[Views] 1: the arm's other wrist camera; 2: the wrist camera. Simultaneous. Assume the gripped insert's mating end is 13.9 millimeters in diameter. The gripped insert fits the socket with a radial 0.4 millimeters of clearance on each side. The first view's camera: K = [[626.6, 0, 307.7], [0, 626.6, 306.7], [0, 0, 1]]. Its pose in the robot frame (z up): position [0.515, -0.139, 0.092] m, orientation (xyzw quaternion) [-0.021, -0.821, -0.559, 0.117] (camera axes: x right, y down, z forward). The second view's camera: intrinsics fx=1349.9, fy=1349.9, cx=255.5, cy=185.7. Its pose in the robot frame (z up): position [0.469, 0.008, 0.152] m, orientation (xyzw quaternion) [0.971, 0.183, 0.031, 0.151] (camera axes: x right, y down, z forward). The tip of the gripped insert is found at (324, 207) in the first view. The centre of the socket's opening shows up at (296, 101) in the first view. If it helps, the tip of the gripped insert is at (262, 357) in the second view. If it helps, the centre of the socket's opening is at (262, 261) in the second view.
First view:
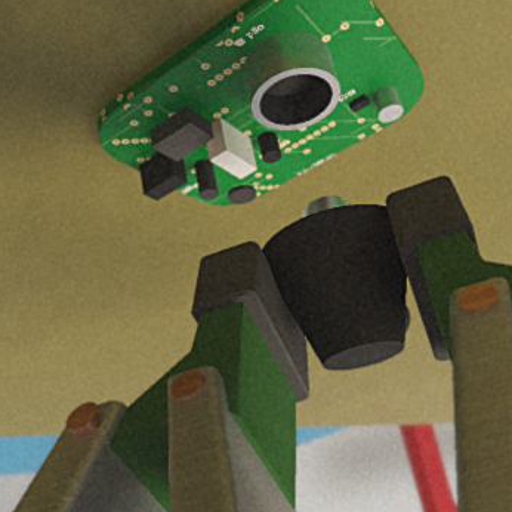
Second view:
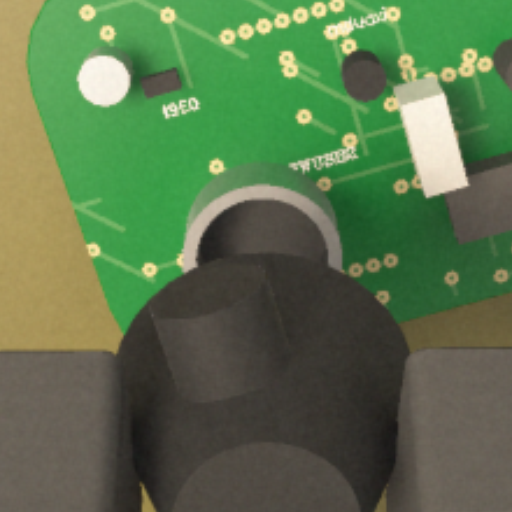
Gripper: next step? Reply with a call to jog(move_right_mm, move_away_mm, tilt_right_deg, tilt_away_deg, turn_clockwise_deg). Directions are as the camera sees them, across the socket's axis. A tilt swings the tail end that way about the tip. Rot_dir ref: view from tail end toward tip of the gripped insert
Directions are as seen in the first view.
jog(-0.1, 0.2, 0, 0, 0)
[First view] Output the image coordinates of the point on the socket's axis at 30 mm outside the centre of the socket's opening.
(331, 234)
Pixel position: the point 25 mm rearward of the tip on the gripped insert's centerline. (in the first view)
(358, 335)
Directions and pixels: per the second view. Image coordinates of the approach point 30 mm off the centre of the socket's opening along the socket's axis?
(265, 381)
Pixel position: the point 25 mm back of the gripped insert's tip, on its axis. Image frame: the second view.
(265, 499)
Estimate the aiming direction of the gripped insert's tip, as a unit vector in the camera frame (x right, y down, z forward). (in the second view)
[0.00, -0.31, 0.95]
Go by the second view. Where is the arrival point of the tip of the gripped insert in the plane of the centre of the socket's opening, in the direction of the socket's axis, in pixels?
(260, 263)
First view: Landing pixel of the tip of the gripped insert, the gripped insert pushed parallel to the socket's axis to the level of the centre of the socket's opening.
(296, 100)
